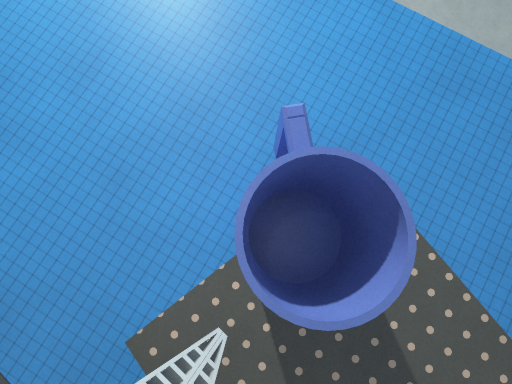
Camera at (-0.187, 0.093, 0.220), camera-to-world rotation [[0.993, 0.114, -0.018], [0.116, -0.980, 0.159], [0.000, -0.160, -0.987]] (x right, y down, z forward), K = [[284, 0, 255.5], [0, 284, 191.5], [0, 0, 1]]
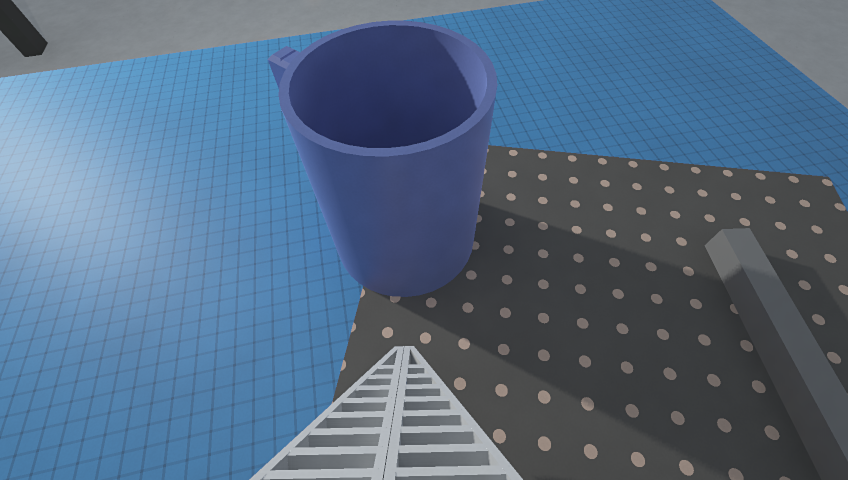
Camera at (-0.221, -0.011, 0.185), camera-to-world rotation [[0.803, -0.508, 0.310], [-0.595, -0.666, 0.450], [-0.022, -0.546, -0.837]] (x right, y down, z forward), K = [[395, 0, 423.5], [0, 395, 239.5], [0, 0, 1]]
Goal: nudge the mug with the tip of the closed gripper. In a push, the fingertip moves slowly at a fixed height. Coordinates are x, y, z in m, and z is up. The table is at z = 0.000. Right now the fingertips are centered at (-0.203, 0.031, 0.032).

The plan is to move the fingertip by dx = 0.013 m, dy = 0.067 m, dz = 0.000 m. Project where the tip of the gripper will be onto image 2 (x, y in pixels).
(345, 228)

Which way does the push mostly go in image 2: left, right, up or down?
up

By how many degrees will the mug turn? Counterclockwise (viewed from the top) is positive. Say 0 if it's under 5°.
-19

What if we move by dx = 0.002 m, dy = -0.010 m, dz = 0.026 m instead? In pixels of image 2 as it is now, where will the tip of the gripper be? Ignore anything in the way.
(421, 358)
